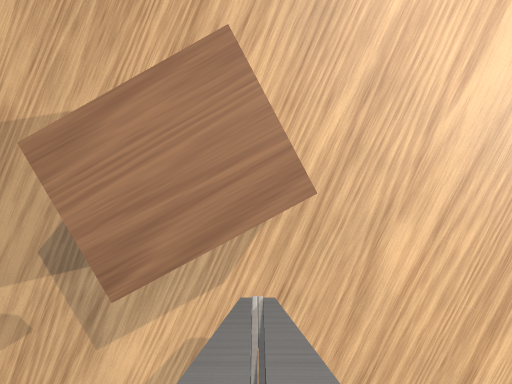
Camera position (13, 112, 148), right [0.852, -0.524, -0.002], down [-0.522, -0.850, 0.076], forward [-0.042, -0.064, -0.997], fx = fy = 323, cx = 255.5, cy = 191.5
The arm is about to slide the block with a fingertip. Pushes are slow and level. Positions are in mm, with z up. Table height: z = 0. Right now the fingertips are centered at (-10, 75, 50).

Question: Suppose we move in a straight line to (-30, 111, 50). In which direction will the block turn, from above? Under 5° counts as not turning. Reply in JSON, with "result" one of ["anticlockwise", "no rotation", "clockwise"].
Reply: {"result": "clockwise"}

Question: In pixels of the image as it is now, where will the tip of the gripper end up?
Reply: (140, 244)

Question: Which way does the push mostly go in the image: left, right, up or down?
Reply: left

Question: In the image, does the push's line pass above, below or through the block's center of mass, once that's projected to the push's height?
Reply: Below it
